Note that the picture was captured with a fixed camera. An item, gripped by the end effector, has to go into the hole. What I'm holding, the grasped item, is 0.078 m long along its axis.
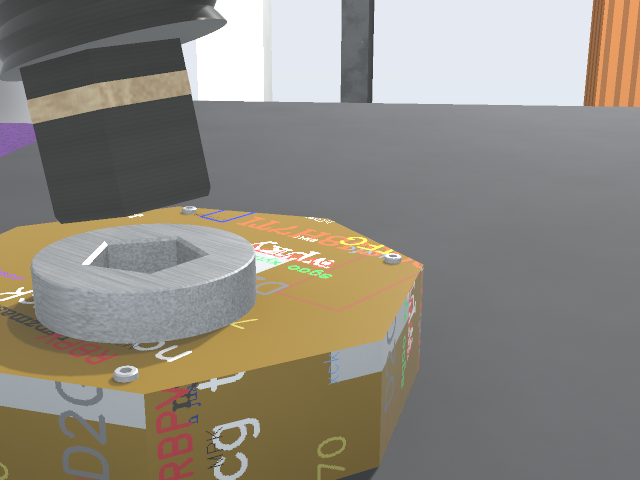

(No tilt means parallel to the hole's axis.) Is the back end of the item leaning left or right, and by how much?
Left, 9°
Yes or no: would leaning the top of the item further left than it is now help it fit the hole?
no
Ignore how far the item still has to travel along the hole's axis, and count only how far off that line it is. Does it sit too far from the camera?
No.
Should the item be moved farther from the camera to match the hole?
Yes
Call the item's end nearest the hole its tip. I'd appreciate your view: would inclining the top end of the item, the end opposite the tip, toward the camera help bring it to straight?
Yes
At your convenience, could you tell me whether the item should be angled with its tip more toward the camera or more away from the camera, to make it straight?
Away
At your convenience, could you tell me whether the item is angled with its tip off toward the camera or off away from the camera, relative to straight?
Toward
